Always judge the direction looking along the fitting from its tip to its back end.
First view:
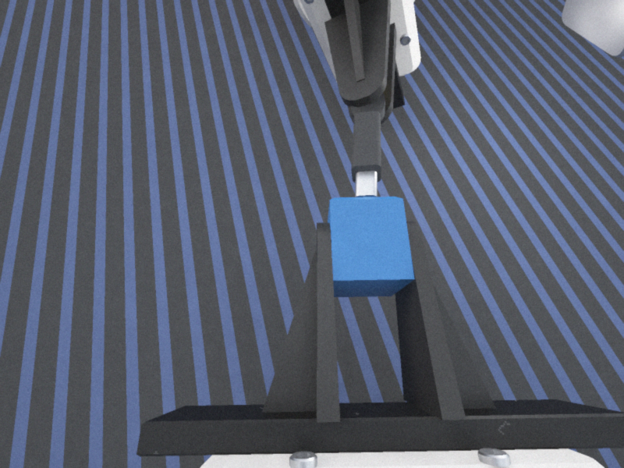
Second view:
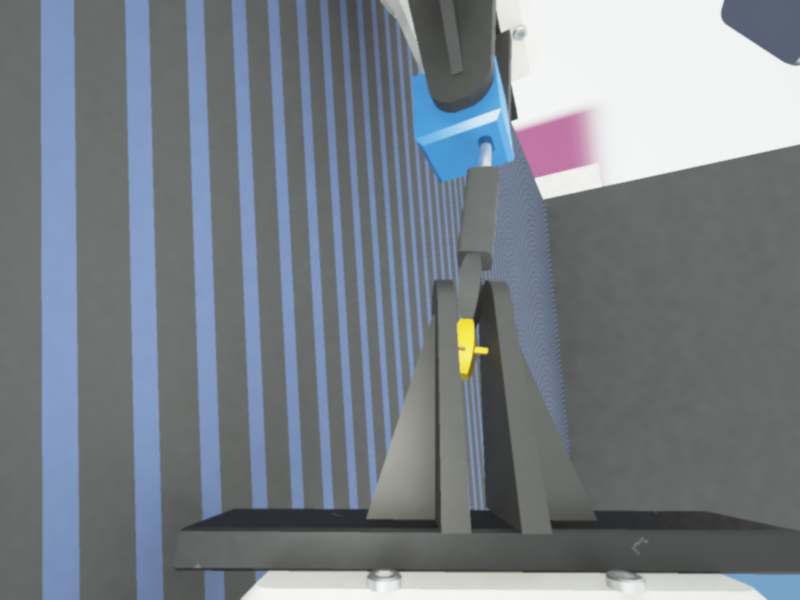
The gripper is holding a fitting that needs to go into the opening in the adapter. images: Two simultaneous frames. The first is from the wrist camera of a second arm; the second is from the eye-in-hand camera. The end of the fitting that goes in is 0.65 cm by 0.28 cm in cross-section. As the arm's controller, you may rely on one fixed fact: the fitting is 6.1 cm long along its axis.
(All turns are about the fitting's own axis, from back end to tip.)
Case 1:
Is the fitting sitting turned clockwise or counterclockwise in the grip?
Clockwise
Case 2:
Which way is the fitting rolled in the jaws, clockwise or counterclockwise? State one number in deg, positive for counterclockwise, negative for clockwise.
-13
